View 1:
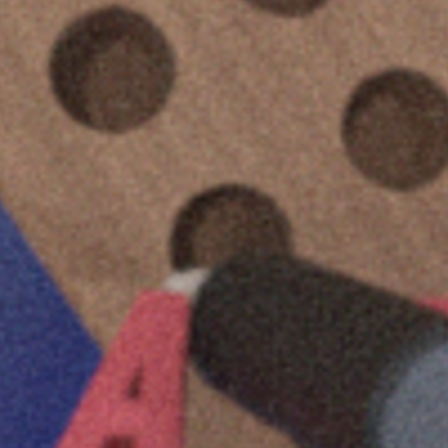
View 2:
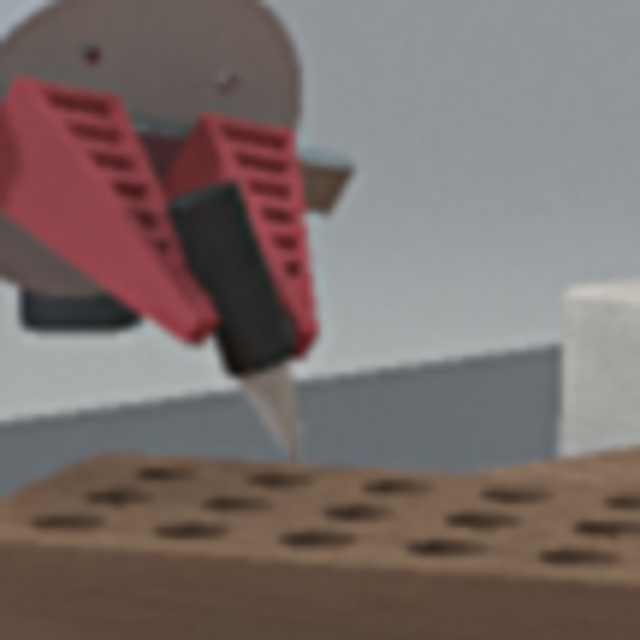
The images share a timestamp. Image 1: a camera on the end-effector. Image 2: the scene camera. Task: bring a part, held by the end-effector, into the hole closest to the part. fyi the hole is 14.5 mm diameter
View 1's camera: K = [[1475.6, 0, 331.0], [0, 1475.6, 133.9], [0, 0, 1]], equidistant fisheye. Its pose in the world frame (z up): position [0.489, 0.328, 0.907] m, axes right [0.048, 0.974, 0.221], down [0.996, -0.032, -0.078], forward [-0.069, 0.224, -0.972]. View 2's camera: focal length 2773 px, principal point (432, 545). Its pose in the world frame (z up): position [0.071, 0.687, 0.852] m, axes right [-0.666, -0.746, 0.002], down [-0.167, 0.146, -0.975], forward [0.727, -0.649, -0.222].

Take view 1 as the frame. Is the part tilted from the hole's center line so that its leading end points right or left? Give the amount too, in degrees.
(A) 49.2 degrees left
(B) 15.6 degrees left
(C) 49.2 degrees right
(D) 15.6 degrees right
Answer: B
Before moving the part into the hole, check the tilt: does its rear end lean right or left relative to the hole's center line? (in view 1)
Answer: right
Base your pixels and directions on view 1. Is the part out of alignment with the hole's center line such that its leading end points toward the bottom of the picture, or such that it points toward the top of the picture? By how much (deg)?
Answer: 9.8 degrees up
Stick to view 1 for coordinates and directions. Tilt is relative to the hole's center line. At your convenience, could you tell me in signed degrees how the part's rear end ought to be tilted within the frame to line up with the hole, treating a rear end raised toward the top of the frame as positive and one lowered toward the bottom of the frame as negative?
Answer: +9.8°
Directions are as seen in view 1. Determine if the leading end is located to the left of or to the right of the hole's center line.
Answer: left
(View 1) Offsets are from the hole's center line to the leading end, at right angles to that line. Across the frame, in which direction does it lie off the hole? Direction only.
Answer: left
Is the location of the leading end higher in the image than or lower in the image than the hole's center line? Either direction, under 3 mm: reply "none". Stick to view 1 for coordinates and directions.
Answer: lower
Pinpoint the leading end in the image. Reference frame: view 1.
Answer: (176, 284)
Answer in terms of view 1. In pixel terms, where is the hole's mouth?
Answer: (231, 247)
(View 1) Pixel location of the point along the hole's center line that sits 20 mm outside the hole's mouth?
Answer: (263, 246)
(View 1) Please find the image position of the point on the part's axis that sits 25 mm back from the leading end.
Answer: (277, 335)
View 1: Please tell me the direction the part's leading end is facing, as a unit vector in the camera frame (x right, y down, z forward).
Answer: [-0.47, -0.10, 0.88]
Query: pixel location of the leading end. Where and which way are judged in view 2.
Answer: (295, 459)
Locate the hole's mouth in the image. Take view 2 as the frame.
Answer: (281, 480)
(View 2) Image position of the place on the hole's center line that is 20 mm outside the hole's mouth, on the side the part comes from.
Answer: (280, 380)
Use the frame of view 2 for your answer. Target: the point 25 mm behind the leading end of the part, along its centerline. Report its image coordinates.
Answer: (254, 342)
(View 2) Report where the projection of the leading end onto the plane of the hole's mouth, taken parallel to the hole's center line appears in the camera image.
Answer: (296, 473)
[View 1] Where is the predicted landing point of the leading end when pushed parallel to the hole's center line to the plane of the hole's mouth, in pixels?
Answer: (173, 283)
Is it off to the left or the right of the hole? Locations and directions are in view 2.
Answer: right
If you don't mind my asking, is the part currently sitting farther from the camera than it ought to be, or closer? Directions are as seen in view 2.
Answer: farther
